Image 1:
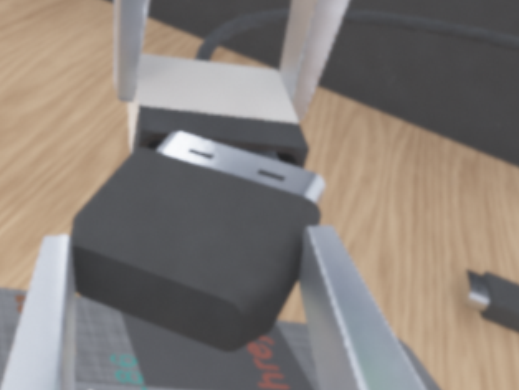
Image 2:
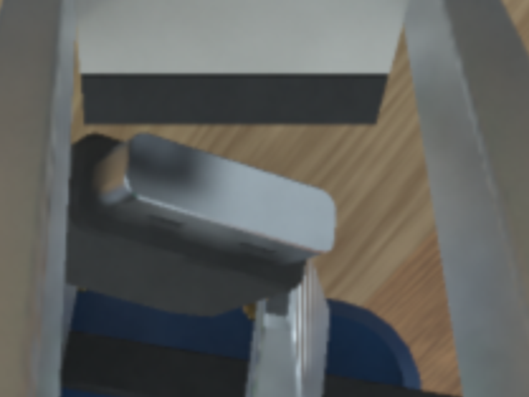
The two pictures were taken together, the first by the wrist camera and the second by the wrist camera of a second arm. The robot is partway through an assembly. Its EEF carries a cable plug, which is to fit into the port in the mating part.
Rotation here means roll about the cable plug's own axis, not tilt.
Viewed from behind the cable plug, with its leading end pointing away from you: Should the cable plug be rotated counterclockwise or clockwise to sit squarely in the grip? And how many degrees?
3° counterclockwise
